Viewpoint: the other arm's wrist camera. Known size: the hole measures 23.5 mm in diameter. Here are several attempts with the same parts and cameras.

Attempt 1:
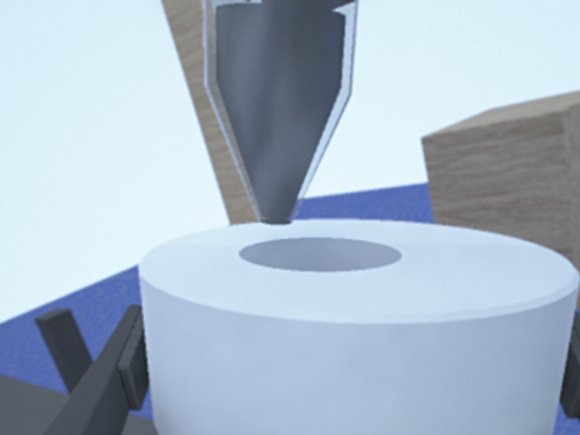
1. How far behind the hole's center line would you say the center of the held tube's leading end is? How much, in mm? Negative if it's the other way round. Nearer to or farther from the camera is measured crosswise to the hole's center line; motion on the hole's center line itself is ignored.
3.9

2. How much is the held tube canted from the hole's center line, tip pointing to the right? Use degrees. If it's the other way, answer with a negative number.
-2

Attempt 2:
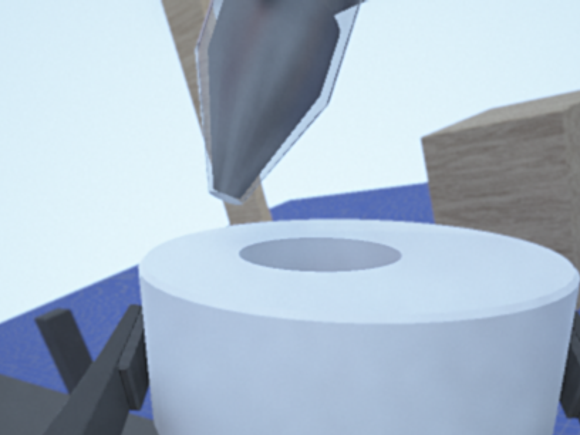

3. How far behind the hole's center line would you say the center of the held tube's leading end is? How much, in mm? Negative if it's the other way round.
1.7

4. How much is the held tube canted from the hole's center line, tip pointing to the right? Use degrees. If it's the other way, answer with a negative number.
-18

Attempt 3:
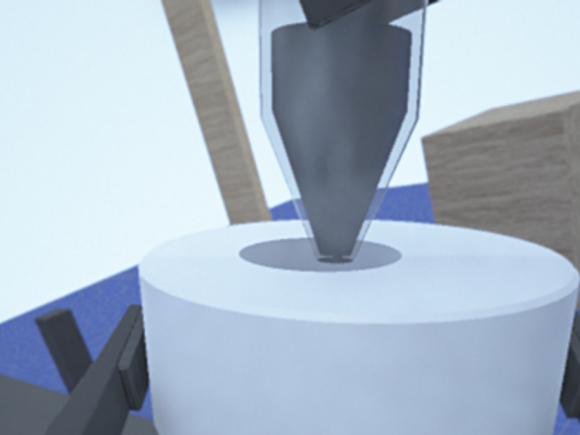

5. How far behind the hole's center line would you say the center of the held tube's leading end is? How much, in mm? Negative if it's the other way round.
-6.1

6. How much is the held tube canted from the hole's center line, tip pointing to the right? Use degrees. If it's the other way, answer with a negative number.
0

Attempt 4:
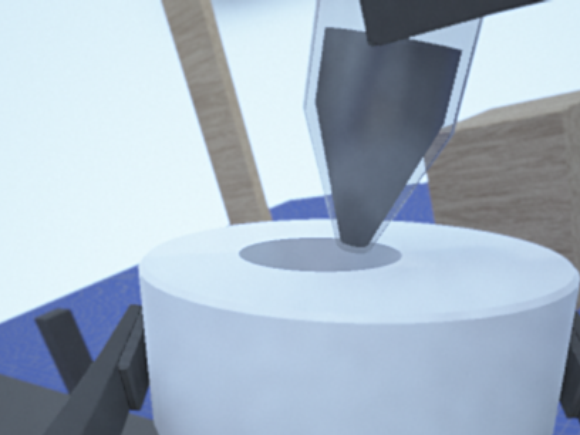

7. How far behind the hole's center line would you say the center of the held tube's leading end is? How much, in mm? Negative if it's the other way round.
1.1

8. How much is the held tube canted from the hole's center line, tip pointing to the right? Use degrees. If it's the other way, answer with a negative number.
-8

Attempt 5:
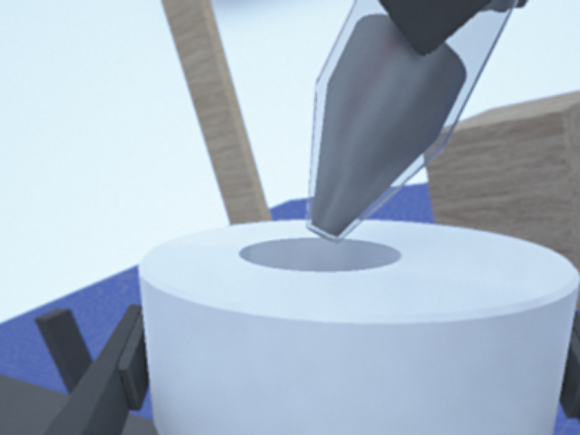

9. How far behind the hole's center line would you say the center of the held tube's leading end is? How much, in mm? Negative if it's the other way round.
-2.1

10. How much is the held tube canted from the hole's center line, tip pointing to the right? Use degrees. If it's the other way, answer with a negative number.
-25

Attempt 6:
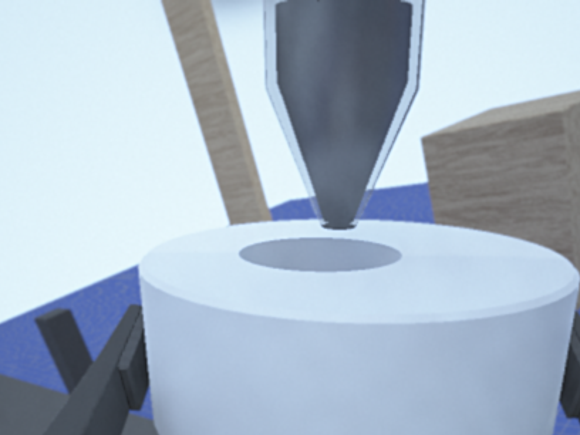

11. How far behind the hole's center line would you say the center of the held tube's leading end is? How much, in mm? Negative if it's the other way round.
-0.3

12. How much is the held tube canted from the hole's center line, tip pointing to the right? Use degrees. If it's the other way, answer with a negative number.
0

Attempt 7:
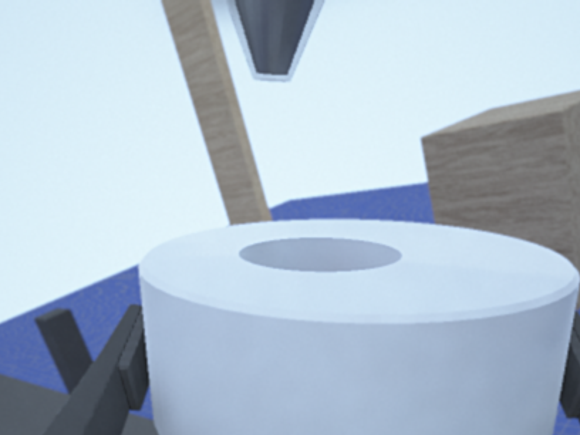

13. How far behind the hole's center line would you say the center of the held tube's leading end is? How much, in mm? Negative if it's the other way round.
1.3

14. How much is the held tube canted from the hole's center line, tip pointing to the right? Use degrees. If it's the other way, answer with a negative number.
-3

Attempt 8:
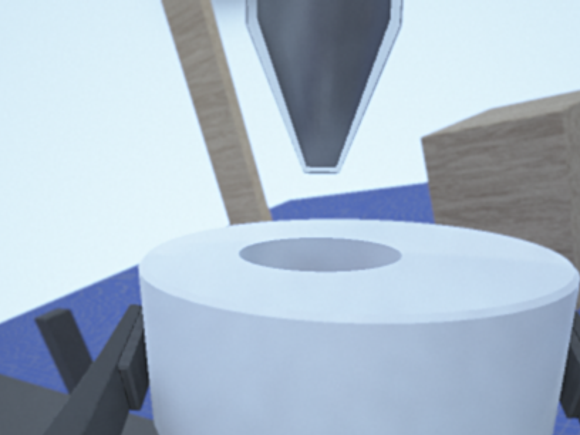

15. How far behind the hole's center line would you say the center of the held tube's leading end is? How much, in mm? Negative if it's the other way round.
0.0

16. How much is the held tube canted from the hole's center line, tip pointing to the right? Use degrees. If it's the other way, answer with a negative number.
0
